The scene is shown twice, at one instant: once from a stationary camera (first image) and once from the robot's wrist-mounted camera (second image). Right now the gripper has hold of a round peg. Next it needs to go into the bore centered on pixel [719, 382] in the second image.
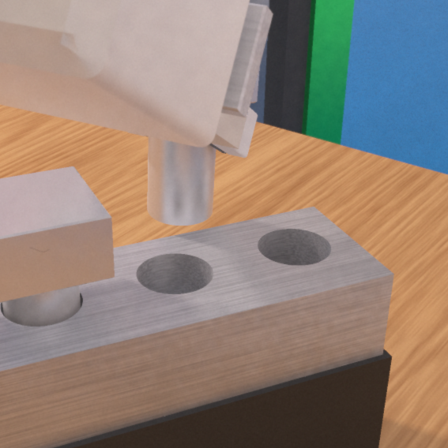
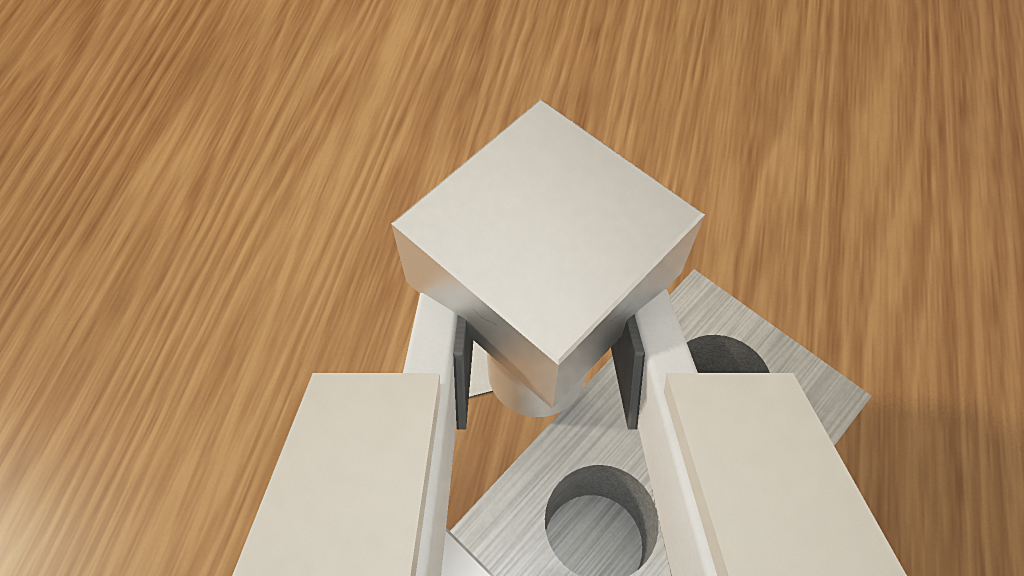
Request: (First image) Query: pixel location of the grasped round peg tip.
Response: (180, 209)
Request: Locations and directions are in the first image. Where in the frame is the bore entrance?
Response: (294, 246)
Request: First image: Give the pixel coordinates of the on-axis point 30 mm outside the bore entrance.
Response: (300, 160)
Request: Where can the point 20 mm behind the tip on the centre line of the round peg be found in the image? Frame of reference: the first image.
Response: (181, 155)
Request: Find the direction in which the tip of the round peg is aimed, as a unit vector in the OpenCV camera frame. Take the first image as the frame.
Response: [-0.04, 0.86, 0.52]
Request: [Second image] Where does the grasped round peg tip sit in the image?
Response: (536, 370)
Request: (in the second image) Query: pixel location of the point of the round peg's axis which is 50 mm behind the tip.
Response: (545, 255)
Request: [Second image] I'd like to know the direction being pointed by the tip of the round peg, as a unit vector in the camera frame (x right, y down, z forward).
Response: [0.00, 0.47, 0.88]
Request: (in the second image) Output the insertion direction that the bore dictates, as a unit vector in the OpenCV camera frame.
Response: [0.04, 0.47, 0.88]
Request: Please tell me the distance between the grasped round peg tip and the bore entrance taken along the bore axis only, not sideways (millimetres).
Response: 3.5 mm
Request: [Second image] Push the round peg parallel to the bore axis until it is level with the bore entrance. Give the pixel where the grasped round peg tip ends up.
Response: (536, 375)
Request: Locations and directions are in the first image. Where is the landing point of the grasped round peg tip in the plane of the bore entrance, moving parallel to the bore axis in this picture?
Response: (180, 218)
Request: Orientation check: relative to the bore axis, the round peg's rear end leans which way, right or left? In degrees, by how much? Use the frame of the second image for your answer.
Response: right, 2°
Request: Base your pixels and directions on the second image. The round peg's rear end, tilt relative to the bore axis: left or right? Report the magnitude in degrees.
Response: right, 2°
